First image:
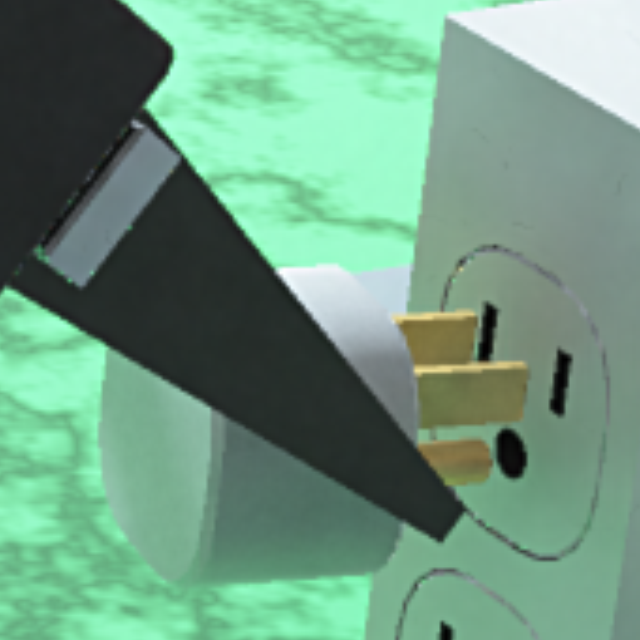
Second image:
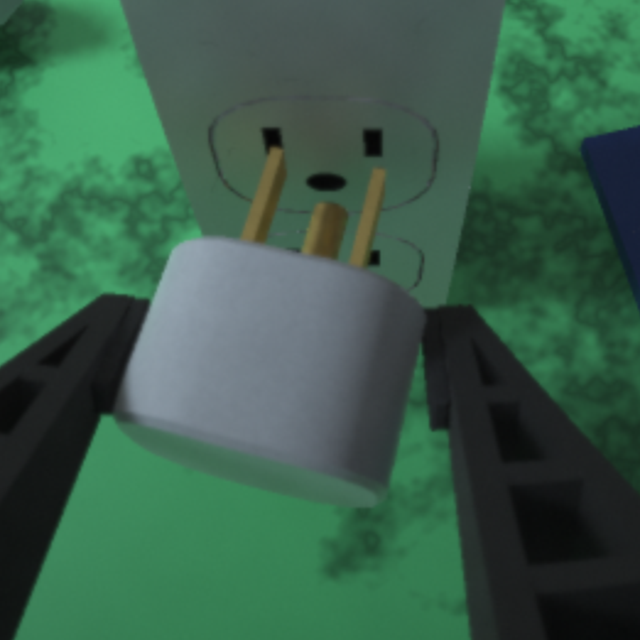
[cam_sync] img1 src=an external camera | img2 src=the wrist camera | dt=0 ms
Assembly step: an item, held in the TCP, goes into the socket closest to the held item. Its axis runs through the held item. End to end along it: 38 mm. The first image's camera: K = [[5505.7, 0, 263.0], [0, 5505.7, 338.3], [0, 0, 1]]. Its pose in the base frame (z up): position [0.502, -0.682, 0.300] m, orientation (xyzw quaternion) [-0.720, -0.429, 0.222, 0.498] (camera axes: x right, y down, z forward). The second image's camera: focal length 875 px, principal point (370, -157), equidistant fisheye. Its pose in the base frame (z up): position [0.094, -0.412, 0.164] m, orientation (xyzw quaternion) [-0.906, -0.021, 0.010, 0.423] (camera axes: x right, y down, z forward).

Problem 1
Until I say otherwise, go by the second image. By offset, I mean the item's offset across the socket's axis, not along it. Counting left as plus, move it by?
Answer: 1.0 mm

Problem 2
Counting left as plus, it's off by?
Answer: -1.0 mm

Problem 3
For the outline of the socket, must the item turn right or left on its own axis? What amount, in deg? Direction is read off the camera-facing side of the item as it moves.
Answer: 0 degrees

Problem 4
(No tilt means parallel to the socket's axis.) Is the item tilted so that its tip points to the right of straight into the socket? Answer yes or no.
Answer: yes

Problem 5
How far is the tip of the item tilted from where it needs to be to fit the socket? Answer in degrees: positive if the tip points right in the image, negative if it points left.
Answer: +12°

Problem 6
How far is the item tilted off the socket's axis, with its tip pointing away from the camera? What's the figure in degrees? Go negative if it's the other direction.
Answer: 0

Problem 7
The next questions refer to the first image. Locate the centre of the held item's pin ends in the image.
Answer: (492, 410)

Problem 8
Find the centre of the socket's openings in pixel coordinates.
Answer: (517, 403)

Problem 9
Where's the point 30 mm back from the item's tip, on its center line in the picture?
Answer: (229, 427)

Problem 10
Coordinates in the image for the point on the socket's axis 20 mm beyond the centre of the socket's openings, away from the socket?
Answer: (364, 434)

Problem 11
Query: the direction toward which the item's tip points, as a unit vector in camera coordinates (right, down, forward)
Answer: [0.92, -0.06, 0.40]

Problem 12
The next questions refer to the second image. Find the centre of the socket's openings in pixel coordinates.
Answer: (324, 162)

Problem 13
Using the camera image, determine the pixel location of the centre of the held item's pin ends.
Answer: (331, 188)

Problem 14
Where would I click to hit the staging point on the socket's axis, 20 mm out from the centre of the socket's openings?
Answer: (319, 302)

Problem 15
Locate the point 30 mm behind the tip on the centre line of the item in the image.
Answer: (268, 405)

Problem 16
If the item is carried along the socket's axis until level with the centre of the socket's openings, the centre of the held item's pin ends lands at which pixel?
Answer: (331, 160)

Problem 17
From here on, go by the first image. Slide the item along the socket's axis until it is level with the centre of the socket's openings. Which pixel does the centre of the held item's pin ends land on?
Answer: (523, 403)

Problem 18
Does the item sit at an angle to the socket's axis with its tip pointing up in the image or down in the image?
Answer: Down

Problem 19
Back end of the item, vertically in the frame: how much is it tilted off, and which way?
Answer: 7°, up
